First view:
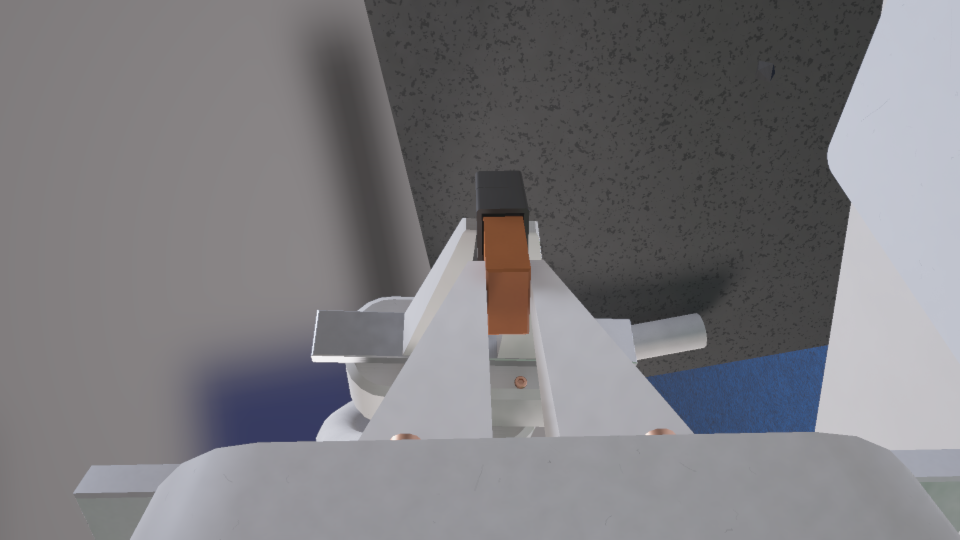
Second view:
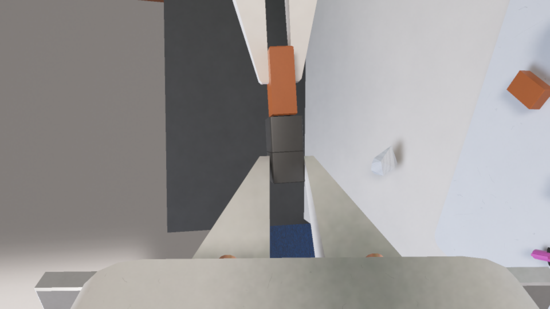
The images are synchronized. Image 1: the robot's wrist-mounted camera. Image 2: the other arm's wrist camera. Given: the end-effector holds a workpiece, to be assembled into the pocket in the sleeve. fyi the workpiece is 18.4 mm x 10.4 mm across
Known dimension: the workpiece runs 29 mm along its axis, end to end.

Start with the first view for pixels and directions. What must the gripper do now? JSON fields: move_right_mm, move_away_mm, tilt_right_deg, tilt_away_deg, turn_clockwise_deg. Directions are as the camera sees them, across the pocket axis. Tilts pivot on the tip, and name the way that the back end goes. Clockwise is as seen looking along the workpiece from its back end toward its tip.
{"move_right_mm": 0.0, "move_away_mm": 0.1, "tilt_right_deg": 0, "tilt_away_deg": 0, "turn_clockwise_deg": 0}

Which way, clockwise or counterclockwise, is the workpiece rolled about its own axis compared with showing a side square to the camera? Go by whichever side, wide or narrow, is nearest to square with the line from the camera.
Clockwise

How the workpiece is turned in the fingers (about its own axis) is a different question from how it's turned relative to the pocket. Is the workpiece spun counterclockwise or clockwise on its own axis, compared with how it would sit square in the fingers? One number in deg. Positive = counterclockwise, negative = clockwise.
0
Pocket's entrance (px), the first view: [502, 245]
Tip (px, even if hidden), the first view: [502, 246]
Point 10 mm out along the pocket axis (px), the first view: [504, 263]
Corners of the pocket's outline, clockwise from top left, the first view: [481, 213], [524, 212], [522, 275], [482, 276]
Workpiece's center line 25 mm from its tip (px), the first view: [507, 295]
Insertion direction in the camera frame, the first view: [-0.02, -0.50, 0.87]
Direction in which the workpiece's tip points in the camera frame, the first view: [-0.01, -0.50, 0.87]
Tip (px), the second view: [282, 116]
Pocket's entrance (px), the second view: [282, 117]
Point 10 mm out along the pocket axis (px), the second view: [281, 95]
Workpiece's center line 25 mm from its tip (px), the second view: [279, 59]
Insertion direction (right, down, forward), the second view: [0.05, 1.00, 0.04]
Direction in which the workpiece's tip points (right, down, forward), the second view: [0.06, 1.00, 0.04]
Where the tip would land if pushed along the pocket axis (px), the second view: [282, 117]
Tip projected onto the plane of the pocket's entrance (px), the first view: [502, 245]

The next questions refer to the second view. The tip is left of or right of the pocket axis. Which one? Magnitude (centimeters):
0.00 cm
